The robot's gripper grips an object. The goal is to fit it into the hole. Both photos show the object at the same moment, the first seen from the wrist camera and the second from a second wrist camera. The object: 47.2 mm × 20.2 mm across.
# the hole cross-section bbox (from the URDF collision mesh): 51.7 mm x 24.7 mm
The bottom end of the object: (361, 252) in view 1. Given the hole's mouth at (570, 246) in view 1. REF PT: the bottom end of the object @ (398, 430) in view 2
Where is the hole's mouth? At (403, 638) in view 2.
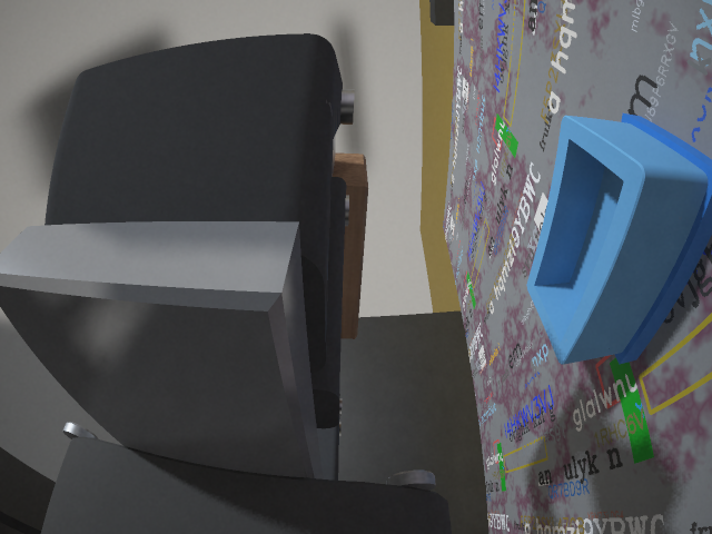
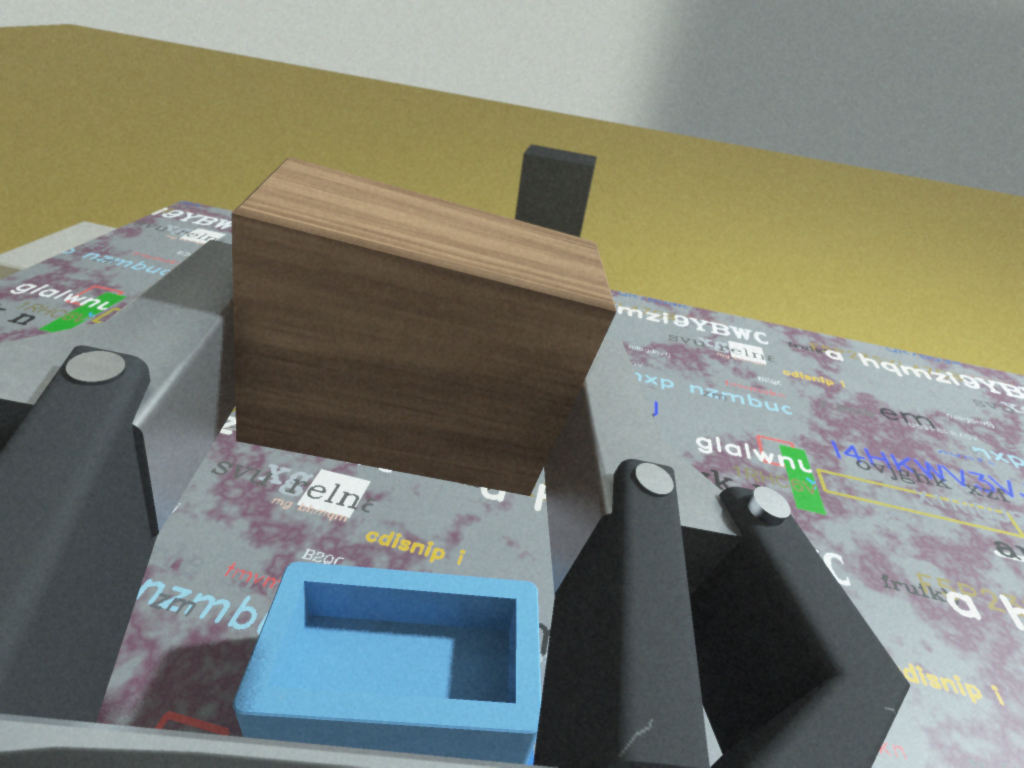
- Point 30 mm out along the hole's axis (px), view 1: (467, 252)
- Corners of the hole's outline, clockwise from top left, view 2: (303, 580), (516, 598), (516, 703), (266, 685)
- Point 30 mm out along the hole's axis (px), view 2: (405, 556)
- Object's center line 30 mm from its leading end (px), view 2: (431, 282)
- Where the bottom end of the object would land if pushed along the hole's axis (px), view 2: (396, 611)
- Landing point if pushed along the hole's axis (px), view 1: (558, 240)

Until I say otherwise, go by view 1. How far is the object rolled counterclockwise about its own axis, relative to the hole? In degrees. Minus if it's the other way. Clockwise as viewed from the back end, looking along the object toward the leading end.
1

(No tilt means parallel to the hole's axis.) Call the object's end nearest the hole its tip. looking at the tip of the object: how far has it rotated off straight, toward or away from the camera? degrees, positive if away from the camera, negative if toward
+7°

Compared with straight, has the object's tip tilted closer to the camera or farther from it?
Farther from the camera.

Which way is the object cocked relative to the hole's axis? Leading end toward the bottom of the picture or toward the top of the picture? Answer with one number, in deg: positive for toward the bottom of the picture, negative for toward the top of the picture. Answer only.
6

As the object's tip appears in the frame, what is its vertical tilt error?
Tip tilted down

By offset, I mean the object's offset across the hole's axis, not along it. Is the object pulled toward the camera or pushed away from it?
pushed

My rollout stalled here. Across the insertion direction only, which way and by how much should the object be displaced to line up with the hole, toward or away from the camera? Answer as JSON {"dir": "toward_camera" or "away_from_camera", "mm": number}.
{"dir": "toward_camera", "mm": 6.6}

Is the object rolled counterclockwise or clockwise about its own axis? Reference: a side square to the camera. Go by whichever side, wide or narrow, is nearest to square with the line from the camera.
Clockwise
